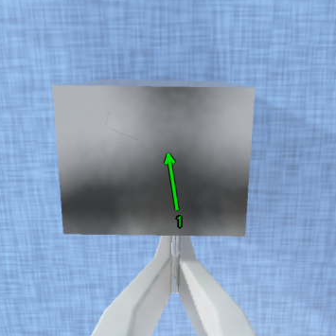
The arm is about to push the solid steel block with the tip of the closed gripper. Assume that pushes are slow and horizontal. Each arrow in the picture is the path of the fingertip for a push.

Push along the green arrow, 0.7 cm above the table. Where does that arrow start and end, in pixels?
From [177, 209] to [168, 155]

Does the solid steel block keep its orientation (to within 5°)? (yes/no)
yes
